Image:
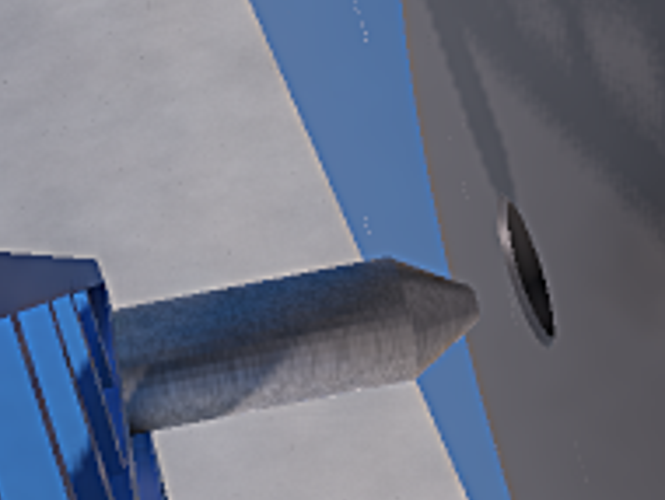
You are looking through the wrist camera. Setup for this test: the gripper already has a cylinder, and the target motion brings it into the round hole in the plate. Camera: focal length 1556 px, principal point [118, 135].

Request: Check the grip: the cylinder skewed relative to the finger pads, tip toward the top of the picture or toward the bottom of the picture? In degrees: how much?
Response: Down, 6 deg

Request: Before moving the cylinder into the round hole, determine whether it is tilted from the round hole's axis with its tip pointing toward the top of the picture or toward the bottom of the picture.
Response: Down

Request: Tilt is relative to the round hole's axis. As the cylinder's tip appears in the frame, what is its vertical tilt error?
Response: Tip tilted down

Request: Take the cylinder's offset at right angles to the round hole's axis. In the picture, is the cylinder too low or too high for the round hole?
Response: It's too low in the picture.

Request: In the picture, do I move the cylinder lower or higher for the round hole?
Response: Move it higher in the picture.

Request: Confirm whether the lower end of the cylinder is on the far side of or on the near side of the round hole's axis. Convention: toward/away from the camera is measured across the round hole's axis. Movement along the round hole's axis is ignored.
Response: Near side

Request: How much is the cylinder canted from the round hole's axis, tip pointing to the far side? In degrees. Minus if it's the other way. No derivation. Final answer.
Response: 3

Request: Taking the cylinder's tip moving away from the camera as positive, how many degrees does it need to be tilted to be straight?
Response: -3°

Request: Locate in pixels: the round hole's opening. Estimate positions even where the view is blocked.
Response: [524, 270]

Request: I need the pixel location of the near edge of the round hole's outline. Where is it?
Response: [539, 266]

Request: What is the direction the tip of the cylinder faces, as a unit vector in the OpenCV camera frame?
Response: [0.98, -0.19, 0.01]

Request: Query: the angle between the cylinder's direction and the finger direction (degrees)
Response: 89 deg

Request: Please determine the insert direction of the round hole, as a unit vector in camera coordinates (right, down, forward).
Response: [0.96, -0.27, -0.02]

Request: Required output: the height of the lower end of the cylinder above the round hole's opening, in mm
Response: 5.5 mm

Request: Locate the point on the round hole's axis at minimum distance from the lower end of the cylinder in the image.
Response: [459, 288]

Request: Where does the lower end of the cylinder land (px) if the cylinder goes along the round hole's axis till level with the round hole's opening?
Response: [541, 285]
